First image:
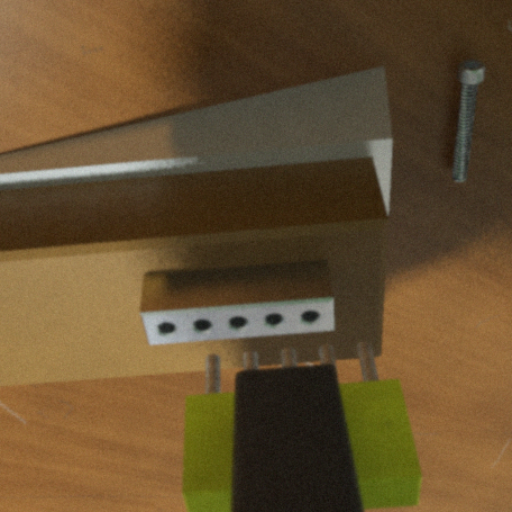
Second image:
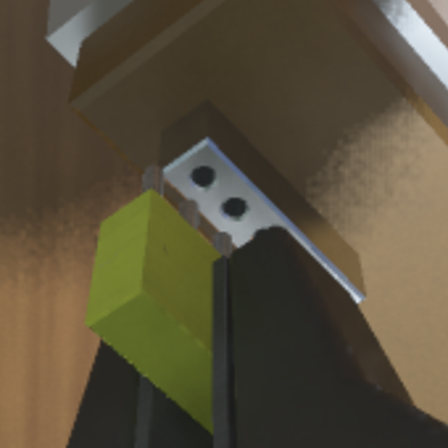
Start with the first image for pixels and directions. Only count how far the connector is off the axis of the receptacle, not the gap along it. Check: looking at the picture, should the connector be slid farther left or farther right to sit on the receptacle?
Farther left

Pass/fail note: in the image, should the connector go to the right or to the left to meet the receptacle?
To the left

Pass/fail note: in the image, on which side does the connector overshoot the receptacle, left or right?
Right

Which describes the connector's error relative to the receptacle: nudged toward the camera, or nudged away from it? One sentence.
It's nudged toward the camera.

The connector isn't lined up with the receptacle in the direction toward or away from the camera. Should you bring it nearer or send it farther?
Farther

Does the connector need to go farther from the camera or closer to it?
Farther from the camera, by 0.7 mm.
